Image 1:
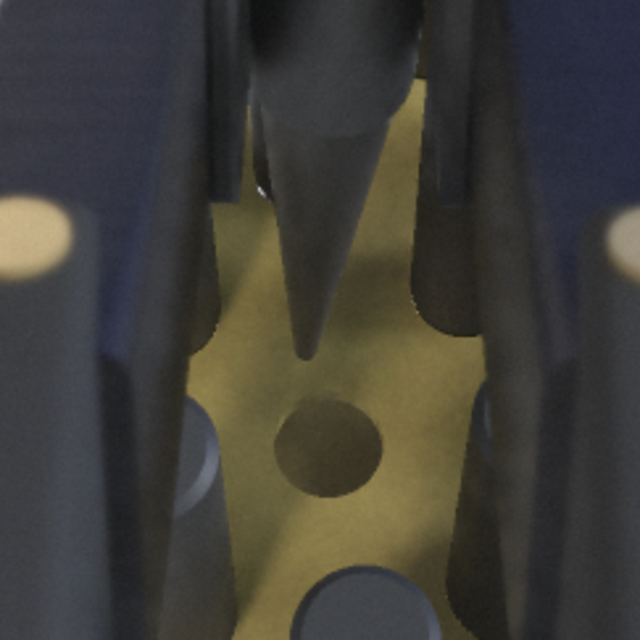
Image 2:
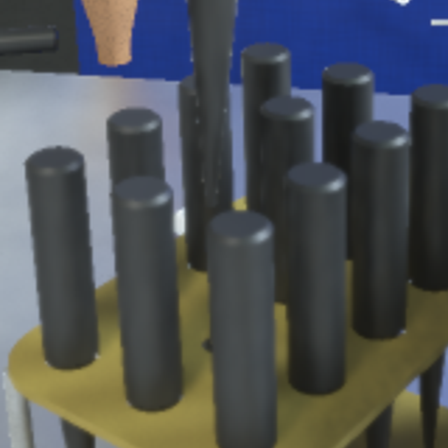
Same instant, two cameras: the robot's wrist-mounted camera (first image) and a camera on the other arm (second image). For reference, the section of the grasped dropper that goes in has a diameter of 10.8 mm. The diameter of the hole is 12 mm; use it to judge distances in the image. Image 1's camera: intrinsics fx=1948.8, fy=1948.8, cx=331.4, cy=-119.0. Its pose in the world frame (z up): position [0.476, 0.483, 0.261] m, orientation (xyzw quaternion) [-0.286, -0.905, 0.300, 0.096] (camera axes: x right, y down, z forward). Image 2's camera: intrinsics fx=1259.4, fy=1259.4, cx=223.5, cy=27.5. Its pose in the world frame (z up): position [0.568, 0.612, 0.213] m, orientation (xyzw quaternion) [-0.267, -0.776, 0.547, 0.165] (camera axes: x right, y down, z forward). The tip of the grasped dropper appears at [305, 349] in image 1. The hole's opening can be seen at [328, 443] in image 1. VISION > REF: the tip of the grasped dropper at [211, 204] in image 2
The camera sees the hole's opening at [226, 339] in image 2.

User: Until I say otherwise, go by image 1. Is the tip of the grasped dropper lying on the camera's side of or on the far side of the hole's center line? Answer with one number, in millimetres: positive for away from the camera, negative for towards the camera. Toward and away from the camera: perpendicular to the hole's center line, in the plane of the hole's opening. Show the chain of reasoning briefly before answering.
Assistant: Image 1: tip at [305, 349], hole at [328, 443]
Image 2: tip at [211, 204], hole at [226, 339]
Let g be the gap along the axis, d the offset away from image 1's camera, and s the offset to the right in image 1
s ≈ -2.2 mm
In image 1 it looks 8.4 mm out along the axis: 0.35 g + 0.94 d + 0.01 s = 8.4
In image 2 it looks 27.2 mm out along the axis: 0.83 g + 0.56 d + 0.01 s = 27.2
Solving: g = 35.7 mm, d = -4.3 mm
=> -4.3
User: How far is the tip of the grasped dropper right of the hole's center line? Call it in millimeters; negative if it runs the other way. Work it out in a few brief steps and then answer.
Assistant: Tip at [305, 349], hole at [328, 443]
Gap along the axis ≈ 35.9 mm
Pushed straight in, it lands at [308, 483]
Its miss has a component of 20.4 px left
Scale that way ≈ 9.18 px/mm
Offset = 20.4 / 9.18 = 2.2 mm
=> -2.2
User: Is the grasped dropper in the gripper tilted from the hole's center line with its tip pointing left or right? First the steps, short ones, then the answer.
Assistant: Tip at [305, 349]
50 mm back along its center line: [330, 73]
If it were straight, that would be at [300, 71]
The difference has a component of 29.9 px right
At about 13.71 px/mm, that's 29.9 / 13.71 = 2.2 mm
Its top leans asin(2.2 / 50) = 3° that way, so its tip points left
=> Left
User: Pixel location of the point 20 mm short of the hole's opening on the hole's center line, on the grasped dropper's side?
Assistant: [328, 371]
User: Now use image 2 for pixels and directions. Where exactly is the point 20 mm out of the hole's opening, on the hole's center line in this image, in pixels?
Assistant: [223, 260]
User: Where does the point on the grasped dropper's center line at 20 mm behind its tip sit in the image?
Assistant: [211, 116]
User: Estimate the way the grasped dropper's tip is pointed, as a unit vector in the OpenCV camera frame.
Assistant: [-0.01, 0.94, 0.35]
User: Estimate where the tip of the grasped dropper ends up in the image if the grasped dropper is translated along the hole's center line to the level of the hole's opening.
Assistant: [217, 351]
